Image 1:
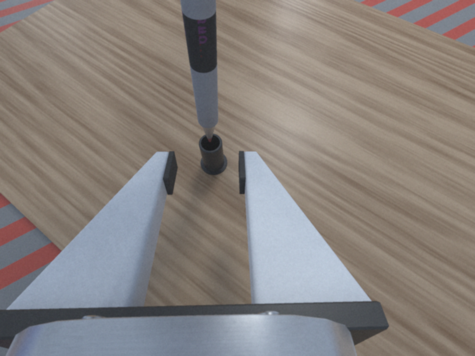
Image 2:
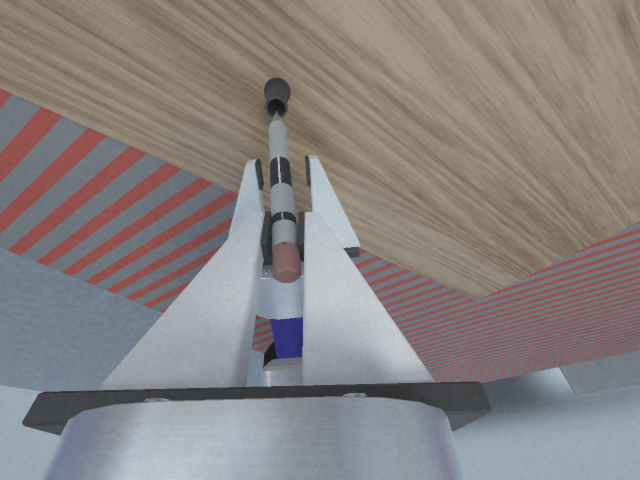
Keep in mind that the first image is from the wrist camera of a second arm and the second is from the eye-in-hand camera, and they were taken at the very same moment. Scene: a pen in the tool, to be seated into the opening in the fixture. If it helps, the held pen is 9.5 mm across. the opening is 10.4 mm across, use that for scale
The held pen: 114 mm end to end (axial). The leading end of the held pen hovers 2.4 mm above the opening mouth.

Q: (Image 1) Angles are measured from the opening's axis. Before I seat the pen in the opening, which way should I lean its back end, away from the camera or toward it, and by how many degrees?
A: Away from the camera, by 2.5 degrees.

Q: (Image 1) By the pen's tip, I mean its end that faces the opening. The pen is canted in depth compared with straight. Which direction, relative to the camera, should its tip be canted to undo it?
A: Toward the camera

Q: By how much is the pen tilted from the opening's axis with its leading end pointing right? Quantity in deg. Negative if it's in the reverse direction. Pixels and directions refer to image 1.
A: -2.9

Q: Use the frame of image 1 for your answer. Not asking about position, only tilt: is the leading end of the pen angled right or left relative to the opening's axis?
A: left
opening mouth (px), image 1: (210, 142)
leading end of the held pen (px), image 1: (209, 141)
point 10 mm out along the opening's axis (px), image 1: (208, 132)
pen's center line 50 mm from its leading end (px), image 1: (203, 68)
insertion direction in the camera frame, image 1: [0.00, 0.42, 0.91]
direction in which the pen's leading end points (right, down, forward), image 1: [-0.06, 0.39, 0.92]
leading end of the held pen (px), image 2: (276, 111)
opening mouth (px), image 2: (276, 108)
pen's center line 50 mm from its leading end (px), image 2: (279, 162)
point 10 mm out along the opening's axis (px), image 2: (275, 116)
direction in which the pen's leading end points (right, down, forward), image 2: [-0.13, -0.77, 0.63]
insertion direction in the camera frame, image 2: [-0.07, -0.75, 0.66]
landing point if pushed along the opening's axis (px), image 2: (276, 109)
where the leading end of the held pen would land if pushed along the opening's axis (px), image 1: (210, 143)
